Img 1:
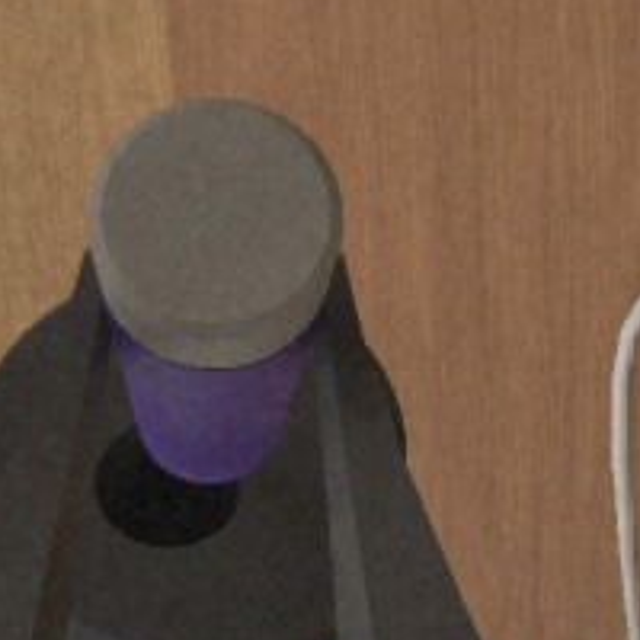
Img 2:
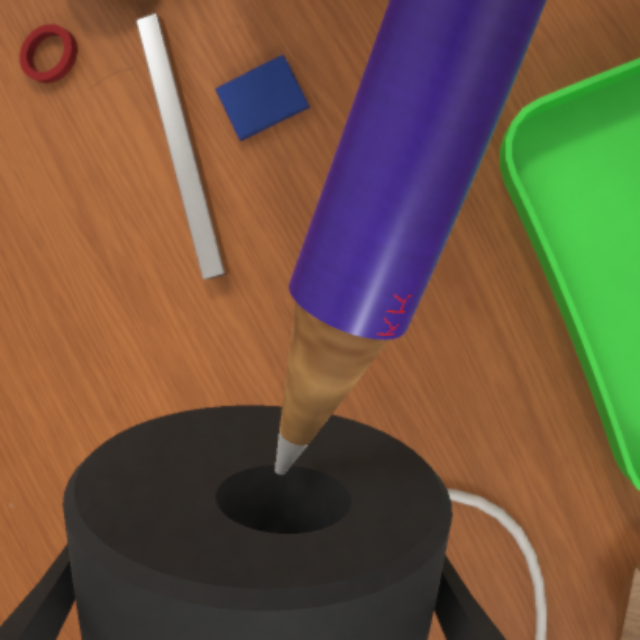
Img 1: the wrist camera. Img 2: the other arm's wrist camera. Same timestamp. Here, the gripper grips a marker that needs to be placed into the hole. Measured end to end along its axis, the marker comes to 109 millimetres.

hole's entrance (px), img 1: (168, 481)
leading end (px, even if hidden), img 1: (208, 449)
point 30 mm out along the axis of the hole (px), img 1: (163, 370)
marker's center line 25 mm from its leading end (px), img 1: (209, 420)
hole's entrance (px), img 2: (283, 496)
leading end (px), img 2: (280, 471)
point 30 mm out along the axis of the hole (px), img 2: (292, 300)
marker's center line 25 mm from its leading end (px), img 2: (334, 340)
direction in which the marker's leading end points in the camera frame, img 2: [-0.28, 0.78, 0.55]
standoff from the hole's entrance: 0.4 mm
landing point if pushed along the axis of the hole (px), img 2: (280, 473)
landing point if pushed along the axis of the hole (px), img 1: (208, 450)
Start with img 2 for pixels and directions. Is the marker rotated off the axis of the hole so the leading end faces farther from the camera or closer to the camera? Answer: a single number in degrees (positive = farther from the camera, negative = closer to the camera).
11.5
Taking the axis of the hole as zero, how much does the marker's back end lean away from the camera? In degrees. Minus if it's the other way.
-11.5
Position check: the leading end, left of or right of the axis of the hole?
left
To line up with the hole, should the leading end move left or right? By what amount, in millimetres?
0.7 mm right
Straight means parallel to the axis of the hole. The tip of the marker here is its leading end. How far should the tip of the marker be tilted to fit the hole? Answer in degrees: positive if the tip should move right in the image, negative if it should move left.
+15.8°
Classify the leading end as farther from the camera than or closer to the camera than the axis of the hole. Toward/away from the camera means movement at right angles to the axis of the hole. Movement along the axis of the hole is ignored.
farther
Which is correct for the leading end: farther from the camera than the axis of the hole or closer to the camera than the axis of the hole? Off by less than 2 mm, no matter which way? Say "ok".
farther
